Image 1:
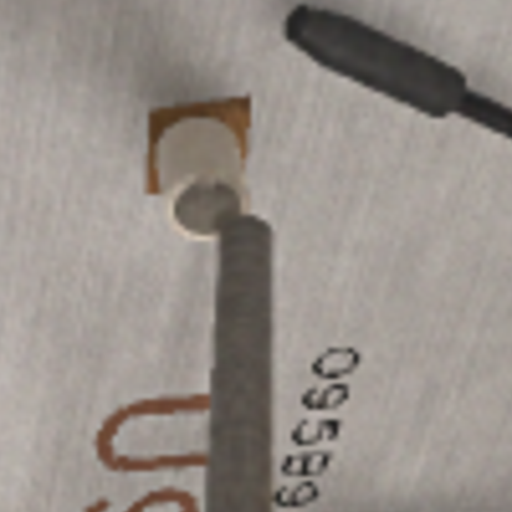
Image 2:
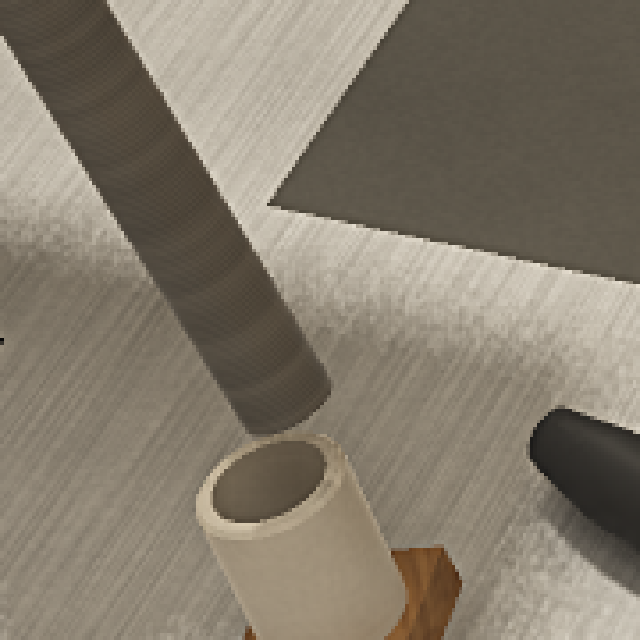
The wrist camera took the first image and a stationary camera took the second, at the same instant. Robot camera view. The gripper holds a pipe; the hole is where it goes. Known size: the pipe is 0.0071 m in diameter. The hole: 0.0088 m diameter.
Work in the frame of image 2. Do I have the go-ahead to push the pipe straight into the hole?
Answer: Not yet. Swing the pipe's tail end 5.4° right and 6.8° to the near side, pivoting on its tip. Shift the pipe 3.6 mm left and 2.2 mm to the far side. Then slide it straight in.
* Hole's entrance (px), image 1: (207, 208)
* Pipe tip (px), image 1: (246, 238)
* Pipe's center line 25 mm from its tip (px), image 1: (242, 356)
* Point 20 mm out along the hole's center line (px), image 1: (224, 302)
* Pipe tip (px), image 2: (287, 403)
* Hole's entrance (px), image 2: (268, 481)
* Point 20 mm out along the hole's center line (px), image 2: (163, 263)
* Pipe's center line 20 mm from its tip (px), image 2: (149, 175)
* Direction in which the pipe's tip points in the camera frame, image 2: [0.41, 0.71, 0.57]
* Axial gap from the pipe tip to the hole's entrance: 6.9 mm
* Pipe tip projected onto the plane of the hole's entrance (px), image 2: (322, 475)
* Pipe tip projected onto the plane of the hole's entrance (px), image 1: (239, 207)
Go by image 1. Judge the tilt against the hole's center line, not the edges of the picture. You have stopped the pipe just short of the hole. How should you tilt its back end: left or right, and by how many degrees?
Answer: Right, 7.3°
